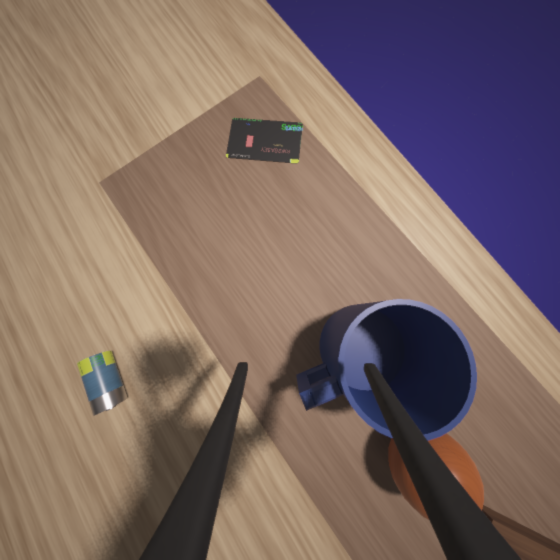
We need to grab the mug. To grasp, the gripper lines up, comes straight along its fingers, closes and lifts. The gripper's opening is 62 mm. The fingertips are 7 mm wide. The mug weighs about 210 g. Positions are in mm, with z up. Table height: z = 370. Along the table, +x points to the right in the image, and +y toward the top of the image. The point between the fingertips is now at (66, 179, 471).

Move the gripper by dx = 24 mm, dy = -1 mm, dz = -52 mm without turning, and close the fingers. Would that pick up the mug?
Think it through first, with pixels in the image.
Open fingertips: (290, 350) and (370, 351)
Their height above the table: 49 mm
Way in: clear.
The fingers overlap it by 36 mm from their tips.
Width at the pads: 6 mm
Once gripped, the pads press on it about 5° from head-on.
Weight: about 210 g
Center of mass: (369, 355)
The pads can hold that.
Answer: Yes.

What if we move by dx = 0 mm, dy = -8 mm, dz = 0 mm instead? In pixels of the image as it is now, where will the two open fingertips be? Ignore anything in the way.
(247, 382) and (364, 383)

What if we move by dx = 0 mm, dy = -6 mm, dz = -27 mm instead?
(255, 365) and (349, 366)

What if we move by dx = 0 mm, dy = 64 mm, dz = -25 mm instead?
(256, 261) and (345, 260)

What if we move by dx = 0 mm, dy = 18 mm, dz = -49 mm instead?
(259, 326) and (339, 327)

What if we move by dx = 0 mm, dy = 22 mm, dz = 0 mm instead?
(248, 323) and (361, 324)

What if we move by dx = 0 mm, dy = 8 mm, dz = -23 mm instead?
(254, 344) and (349, 344)

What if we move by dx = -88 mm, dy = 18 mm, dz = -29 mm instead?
(132, 327) and (219, 327)
